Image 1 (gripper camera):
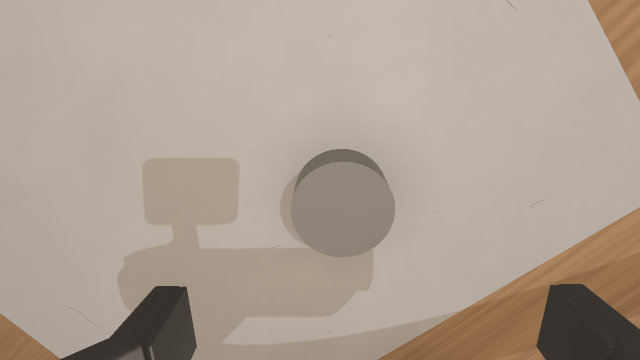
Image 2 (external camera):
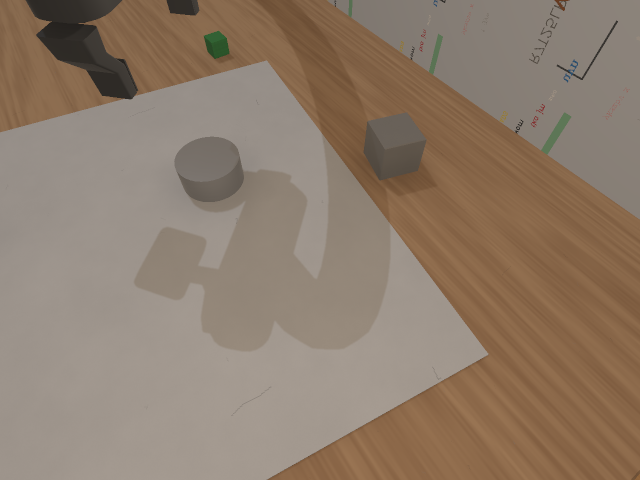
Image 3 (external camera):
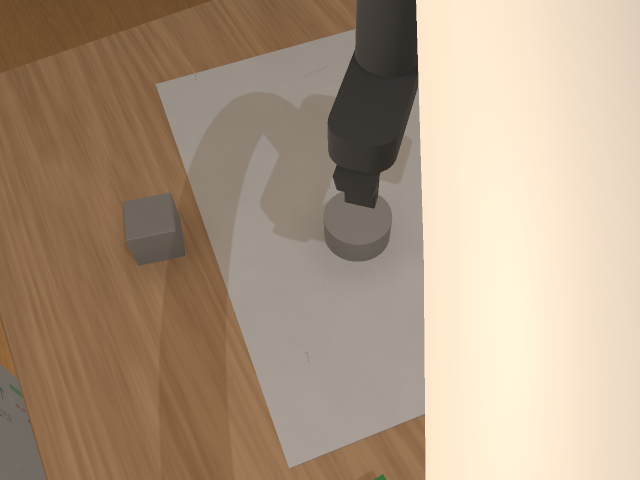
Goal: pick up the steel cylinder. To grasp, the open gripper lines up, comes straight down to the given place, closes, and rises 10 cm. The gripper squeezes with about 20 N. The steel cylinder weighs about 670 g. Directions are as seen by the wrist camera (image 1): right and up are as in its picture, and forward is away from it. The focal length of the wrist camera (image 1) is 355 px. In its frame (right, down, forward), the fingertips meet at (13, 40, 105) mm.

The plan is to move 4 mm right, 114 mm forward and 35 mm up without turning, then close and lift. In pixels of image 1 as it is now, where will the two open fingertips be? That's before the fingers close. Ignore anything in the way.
(264, 188) and (432, 186)

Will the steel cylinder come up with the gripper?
Yes.

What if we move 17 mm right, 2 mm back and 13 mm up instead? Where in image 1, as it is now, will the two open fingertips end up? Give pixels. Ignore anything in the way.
(248, 274) and (607, 272)

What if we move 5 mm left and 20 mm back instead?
(142, 348) and (572, 347)
